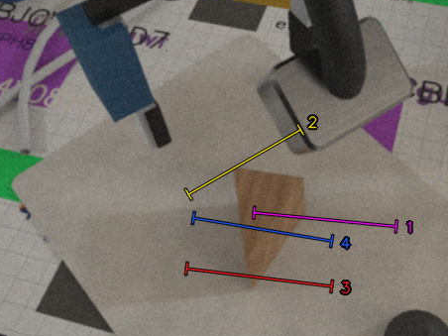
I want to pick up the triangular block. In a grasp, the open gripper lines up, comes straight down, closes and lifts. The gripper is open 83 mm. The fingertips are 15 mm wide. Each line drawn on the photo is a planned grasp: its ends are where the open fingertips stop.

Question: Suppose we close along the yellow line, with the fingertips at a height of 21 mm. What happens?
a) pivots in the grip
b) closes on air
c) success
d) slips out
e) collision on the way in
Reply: b
